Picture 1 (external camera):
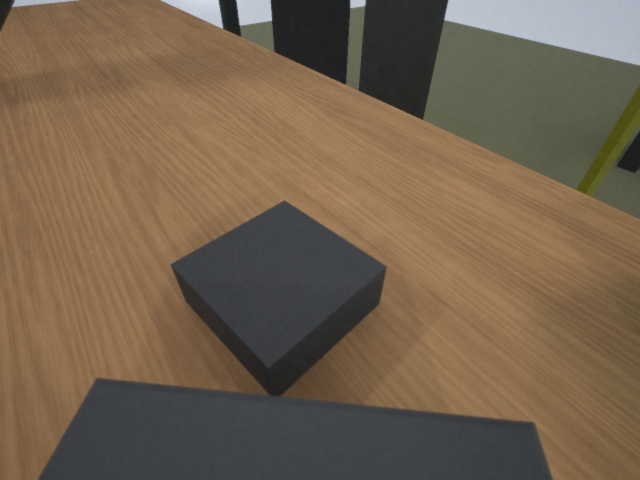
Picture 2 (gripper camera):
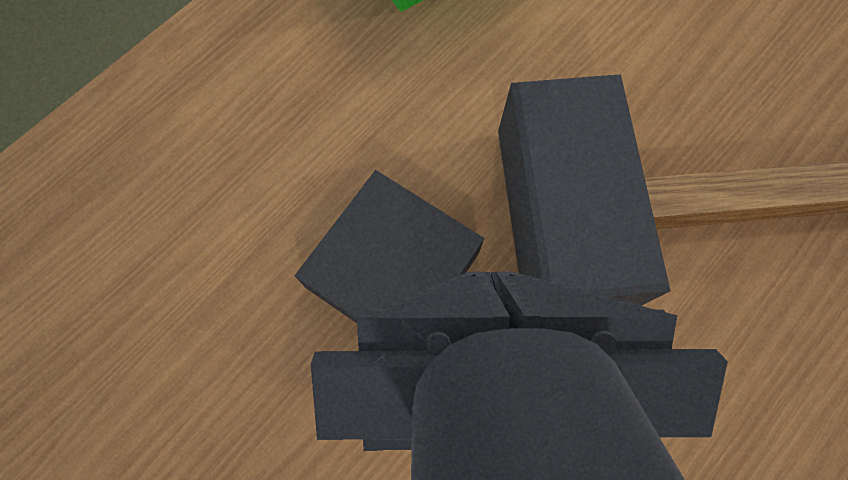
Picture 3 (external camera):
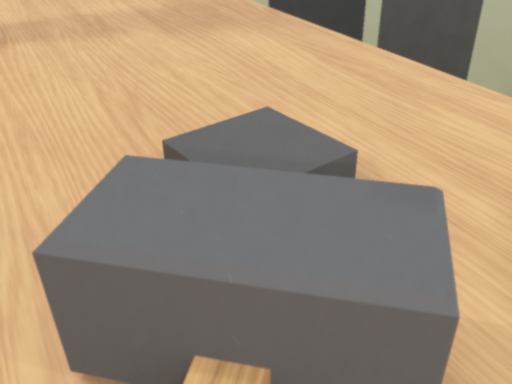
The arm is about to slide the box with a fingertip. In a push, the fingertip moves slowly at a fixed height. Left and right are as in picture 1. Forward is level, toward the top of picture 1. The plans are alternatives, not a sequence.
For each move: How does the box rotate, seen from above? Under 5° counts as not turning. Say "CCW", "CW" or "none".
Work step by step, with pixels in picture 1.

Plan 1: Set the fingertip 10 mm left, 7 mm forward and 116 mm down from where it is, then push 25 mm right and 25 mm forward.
Center of mass: [280, 285]
Path: [144, 326] to [215, 281]
Looking along the push, its line passes 26 mm left of the center of mass.
Pushing on the left turns it clockwise.
Answer: CW

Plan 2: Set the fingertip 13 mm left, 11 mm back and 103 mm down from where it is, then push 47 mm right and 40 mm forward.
Center of mass: [280, 285]
Path: [107, 351] to [251, 269]
Looking along the push, its line passes 9 mm left of the center of mass.
Pushing on the left turns it clockwise.
Answer: CW
